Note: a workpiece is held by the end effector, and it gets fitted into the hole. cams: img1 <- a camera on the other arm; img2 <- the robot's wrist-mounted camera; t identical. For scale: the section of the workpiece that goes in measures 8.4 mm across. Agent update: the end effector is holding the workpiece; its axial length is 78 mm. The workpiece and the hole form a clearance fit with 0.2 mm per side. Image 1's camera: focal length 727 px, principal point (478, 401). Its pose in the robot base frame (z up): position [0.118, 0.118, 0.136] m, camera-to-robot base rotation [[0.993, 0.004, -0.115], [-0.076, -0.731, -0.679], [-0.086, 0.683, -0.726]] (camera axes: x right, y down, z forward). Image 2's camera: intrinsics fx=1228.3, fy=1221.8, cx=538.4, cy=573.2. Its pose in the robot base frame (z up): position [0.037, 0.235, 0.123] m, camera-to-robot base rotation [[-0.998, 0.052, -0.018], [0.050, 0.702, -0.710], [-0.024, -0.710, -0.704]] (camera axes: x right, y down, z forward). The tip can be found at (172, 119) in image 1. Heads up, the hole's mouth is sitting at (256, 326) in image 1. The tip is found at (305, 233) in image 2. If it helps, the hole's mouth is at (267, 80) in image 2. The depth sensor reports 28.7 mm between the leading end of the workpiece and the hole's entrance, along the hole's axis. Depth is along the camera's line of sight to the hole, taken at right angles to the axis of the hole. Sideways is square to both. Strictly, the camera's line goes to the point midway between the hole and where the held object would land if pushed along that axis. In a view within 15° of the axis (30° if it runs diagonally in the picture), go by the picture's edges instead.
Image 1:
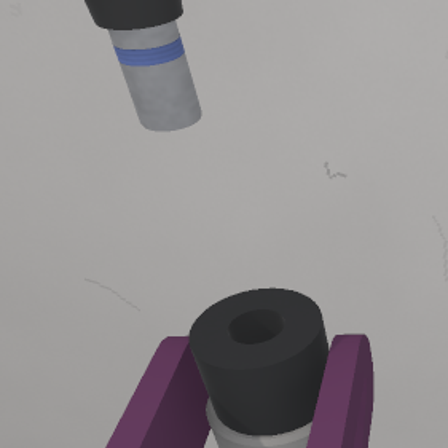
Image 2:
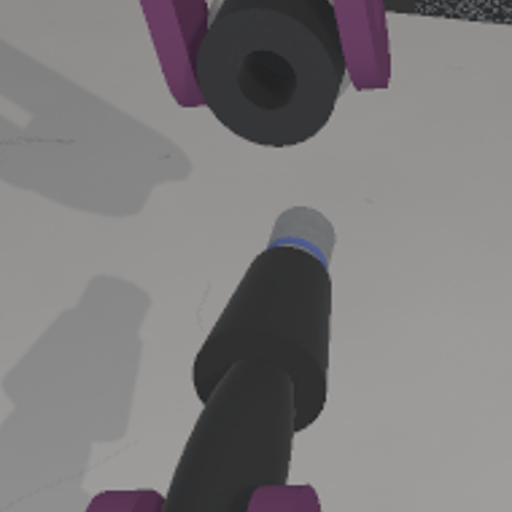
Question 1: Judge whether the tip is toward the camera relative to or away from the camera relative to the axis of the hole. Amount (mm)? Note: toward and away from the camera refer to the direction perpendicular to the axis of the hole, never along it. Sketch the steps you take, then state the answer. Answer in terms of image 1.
Image 1: tip at (172, 119), hole at (256, 326)
Image 2: tip at (305, 233), hole at (267, 80)
Let g be the gap along the axis, d the offset away from image 1's camera, and s the offset to the right in image 1
s ≈ -2.9 mm
In image 1 it looks 30.5 mm out along the axis: 0.81 g + 0.58 d + 0.01 s = 30.5
In image 2 it looks 12.1 mm across the axis (right is positive): 0.86 d - 0.52 s = 12.1
Solving: g = 28.9 mm, d = 12.3 mm
Answer: Away, 12.3 mm
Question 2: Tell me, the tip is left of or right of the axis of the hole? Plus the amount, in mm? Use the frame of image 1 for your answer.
Left, 2.9 mm
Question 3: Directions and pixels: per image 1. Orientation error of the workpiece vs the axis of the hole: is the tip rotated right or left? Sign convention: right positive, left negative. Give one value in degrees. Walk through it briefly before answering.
Tip at (172, 119)
10 mm back along its center line: (148, 43)
If it were straight, that would be at (148, 43)
The difference has a component of 0.0 px left
At about 8.07 px/mm, that's 0.0 / 8.07 = 0.0 mm
Its back end leans asin(0.0 / 10) = 0° that way
Answer: 0
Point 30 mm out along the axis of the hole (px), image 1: (202, 141)
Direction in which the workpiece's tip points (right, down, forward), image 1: [0.02, 0.72, 0.70]
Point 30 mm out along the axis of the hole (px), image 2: (228, 172)
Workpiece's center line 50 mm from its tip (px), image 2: (237, 461)
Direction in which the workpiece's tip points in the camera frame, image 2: [0.01, -0.69, 0.72]
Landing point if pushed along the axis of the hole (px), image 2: (332, 141)
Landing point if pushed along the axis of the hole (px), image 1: (225, 288)
